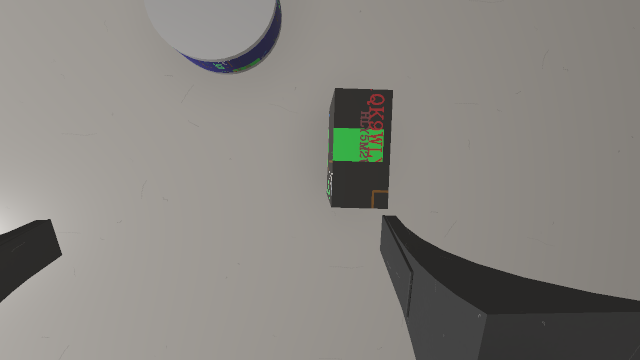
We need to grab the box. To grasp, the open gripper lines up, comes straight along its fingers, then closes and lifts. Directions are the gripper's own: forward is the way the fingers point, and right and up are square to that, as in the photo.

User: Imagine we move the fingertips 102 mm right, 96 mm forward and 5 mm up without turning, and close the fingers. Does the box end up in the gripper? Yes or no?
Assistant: No

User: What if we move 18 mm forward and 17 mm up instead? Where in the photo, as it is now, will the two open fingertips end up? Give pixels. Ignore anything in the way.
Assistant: (83, 172) and (373, 169)

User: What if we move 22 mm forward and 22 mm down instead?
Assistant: (113, 257) and (367, 254)
